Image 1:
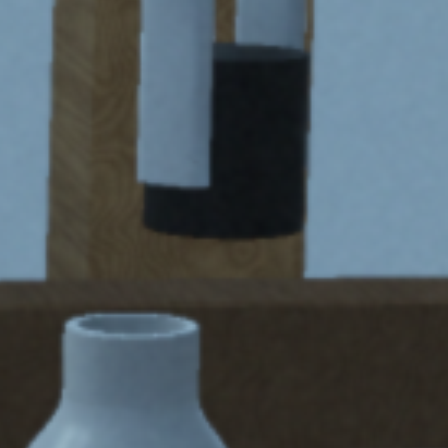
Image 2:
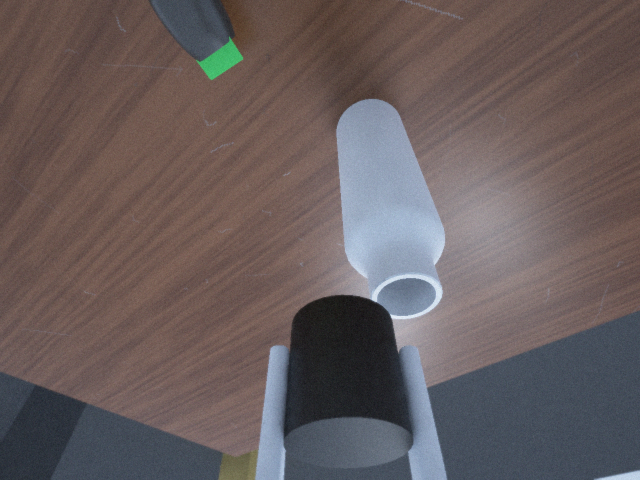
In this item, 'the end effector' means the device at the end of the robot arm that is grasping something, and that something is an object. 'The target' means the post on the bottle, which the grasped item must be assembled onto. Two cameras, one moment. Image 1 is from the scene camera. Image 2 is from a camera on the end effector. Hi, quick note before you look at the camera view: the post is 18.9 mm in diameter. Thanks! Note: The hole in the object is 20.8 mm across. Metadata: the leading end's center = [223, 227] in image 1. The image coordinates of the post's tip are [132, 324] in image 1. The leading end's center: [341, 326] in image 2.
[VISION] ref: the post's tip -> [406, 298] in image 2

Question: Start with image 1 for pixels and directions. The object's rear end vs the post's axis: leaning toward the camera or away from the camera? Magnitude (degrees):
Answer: 0.0°
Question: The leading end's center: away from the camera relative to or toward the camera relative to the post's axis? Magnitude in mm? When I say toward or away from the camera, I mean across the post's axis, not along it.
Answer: 13.2 mm away
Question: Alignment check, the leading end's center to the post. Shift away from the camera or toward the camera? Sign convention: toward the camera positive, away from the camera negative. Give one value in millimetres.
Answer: 13.2
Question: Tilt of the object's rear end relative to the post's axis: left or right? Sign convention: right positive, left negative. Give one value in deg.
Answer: 0.0
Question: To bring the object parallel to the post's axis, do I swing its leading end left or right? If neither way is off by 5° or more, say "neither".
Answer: neither
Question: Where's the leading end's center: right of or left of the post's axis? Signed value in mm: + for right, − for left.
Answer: 12.4
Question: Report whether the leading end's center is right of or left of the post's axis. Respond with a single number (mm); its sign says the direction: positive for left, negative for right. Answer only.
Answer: -12.4
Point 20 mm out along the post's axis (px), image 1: [137, 184]
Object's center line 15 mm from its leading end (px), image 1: [227, 124]
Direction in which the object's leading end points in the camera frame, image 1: [-0.05, 0.99, 0.10]
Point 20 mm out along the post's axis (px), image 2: [421, 367]
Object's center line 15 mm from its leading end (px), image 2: [345, 388]
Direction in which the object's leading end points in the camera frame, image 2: [0.00, -0.66, 0.75]
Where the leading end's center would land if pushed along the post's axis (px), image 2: [339, 287]
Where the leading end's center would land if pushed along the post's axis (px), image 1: [221, 310]
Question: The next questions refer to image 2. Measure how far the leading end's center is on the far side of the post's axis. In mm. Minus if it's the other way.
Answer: -7.4
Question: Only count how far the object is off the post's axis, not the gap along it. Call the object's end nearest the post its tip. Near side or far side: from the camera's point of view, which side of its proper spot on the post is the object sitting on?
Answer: Near side
